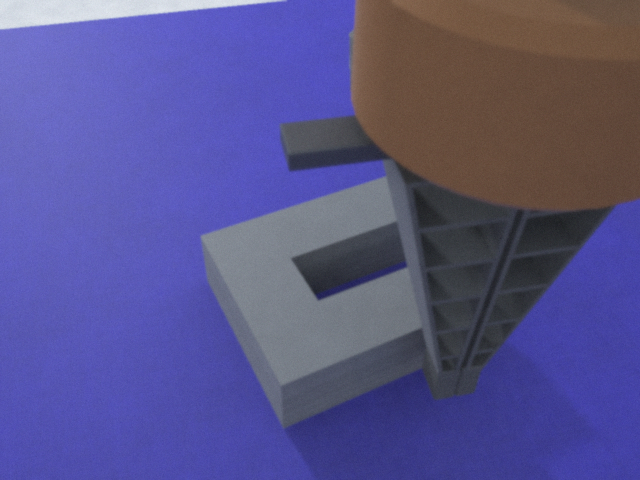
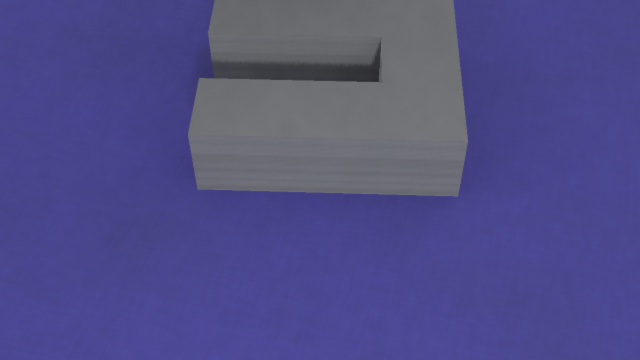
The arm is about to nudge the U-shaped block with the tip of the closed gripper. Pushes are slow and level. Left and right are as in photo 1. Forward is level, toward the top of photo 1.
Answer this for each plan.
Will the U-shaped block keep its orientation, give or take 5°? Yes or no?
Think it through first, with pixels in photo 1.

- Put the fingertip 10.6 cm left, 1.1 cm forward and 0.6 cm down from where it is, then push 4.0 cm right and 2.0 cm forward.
Center of mass: [336, 290]
Path: [176, 362] to [278, 323]
The line of the push goes through the center of mass.
That leaves almost no lever to turn it.
Answer: Yes
